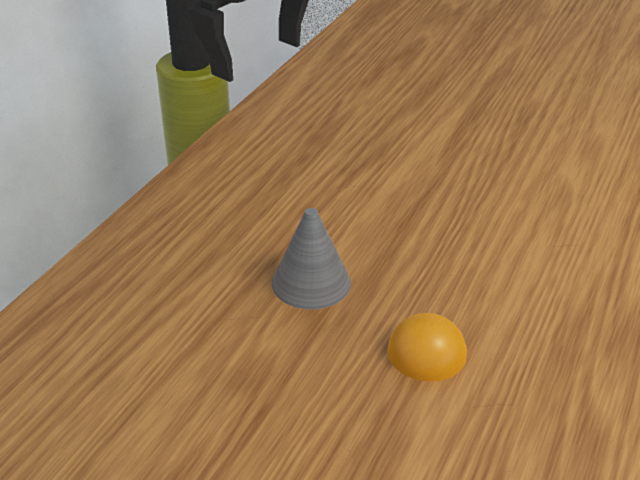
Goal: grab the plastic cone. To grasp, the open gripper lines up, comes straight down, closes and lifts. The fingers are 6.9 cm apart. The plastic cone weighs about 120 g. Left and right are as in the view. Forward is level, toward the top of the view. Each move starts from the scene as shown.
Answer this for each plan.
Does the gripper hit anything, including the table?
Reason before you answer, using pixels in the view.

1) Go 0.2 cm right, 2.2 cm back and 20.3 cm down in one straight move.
Path of the gripper's tip: [257, 59] to [267, 285]
Height above the table: 23.5 cm to 3.1 cm
After 17.8 cm, a finger hits the plastic cone at [300, 240].
Answer: Yes.

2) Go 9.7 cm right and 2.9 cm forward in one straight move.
Path of the gripper's tip: [257, 59] to [385, 42]
Height above the table: 23.5 cm to 23.5 cm
Nothing is in the way.
Answer: No.
